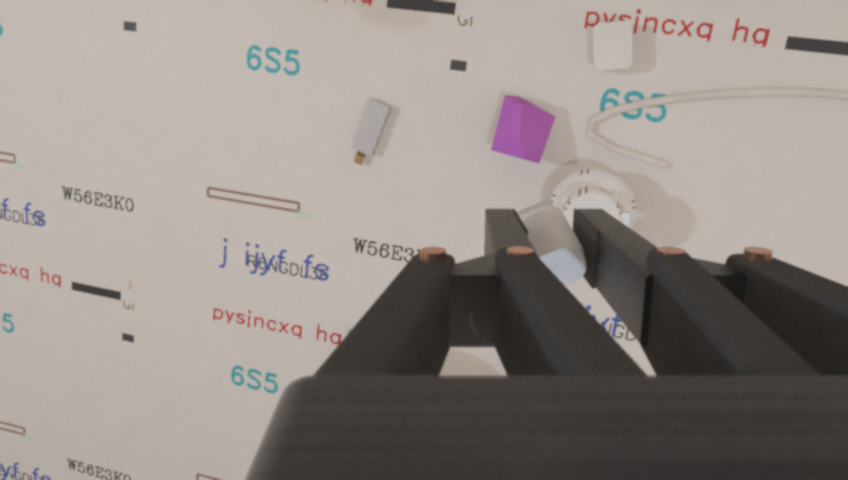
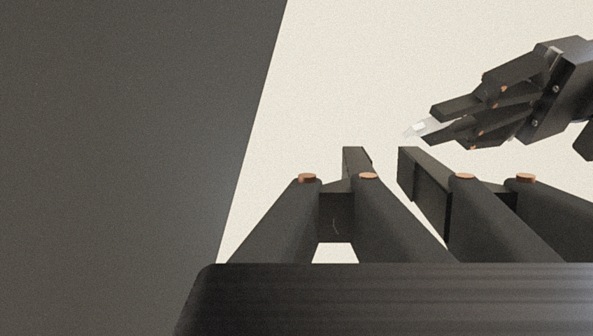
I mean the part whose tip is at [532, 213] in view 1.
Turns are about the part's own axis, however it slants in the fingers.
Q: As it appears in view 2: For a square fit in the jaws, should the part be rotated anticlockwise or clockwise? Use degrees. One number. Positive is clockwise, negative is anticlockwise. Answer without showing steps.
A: -24
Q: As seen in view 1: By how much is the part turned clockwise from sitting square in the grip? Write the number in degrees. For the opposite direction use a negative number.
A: -24
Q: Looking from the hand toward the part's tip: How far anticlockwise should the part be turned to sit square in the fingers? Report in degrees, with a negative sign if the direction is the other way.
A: -24
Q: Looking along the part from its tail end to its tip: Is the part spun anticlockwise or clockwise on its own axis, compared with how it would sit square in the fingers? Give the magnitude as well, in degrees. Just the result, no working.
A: Anticlockwise, 24 degrees
